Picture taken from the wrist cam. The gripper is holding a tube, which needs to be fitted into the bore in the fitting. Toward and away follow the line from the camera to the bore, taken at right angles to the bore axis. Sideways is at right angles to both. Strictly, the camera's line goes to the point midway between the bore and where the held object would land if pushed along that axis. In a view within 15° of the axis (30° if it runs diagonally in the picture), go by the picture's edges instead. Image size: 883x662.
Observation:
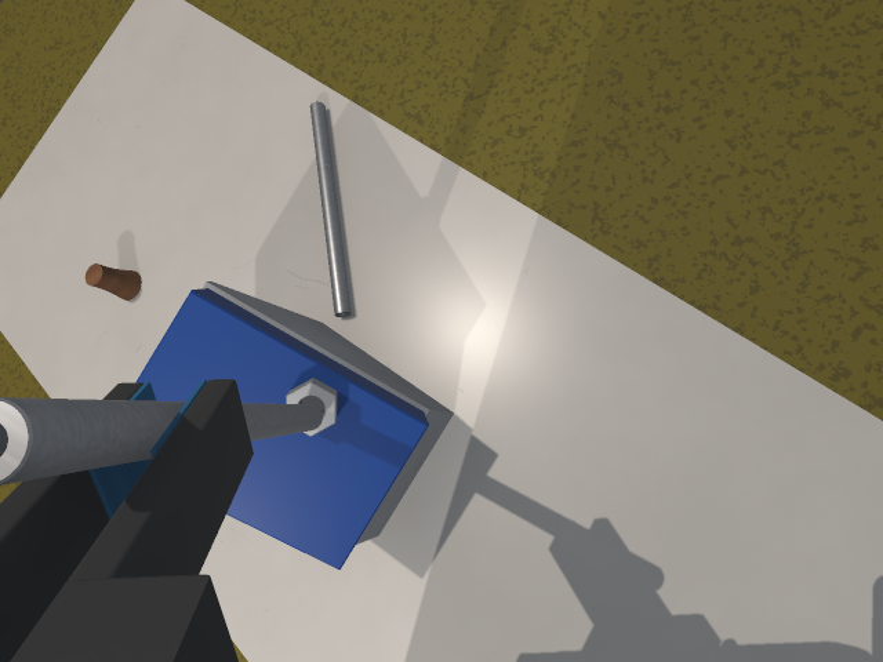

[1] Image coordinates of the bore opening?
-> [311, 409]
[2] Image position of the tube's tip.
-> [309, 417]
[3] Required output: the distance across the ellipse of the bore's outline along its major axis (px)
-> 28 px
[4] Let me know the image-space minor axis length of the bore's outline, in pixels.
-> 27 px
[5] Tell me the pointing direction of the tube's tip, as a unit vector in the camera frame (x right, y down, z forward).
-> [0.00, 0.14, 0.99]
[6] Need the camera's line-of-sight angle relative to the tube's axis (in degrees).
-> 13.9°
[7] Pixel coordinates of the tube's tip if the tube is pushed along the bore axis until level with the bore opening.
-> [311, 413]
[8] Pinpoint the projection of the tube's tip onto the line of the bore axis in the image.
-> [309, 413]
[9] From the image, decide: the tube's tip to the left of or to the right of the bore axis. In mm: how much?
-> right, 0.6 mm
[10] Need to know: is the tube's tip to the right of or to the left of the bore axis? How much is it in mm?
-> right, 0.6 mm
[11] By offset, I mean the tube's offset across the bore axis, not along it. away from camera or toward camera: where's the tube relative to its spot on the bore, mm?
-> away from camera, 1.3 mm
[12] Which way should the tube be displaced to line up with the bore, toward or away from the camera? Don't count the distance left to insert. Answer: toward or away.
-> toward
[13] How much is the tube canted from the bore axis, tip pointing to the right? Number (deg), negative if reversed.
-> 12.8
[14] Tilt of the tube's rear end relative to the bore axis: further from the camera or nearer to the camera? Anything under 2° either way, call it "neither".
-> nearer
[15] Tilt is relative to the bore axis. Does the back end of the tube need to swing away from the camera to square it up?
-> Yes
